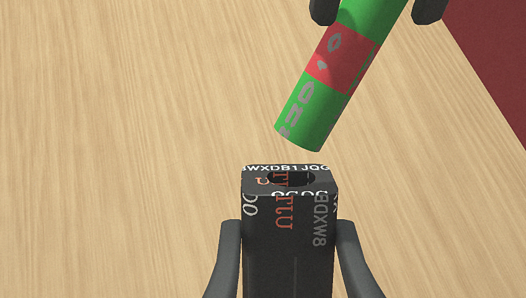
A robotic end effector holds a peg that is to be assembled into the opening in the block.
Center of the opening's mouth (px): (291, 176)
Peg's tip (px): (296, 138)
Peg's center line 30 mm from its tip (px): (358, 29)
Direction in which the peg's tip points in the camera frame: [-0.46, 0.84, 0.29]
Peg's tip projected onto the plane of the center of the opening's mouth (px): (295, 191)
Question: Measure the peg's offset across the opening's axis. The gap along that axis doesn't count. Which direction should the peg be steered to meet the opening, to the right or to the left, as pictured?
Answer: It should be steered to the left.
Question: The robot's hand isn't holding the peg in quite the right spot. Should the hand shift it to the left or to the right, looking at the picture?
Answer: It should shift it to the left.
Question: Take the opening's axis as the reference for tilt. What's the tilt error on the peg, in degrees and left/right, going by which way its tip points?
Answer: 27° left
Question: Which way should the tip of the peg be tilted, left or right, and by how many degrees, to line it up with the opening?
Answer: Right, 27 degrees
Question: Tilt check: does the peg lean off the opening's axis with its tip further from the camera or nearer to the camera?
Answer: Nearer
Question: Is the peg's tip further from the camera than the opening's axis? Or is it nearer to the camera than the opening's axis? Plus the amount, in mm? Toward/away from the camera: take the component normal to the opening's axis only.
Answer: Nearer, 10 mm
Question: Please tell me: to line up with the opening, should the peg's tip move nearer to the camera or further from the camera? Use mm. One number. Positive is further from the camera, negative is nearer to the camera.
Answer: 10
